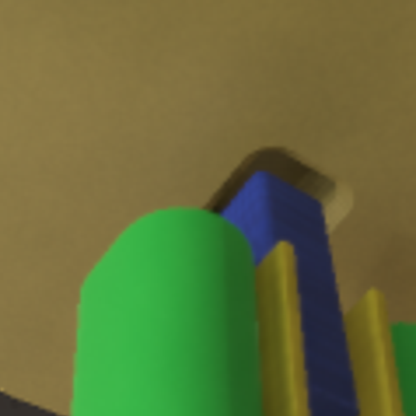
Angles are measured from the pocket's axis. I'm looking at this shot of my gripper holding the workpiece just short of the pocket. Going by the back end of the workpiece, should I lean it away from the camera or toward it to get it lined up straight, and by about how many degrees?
Away from the camera, 4°
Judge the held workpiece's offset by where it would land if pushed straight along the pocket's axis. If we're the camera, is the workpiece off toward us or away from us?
toward us
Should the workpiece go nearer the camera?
No
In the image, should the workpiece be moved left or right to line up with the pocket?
Right
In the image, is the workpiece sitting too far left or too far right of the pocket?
Left
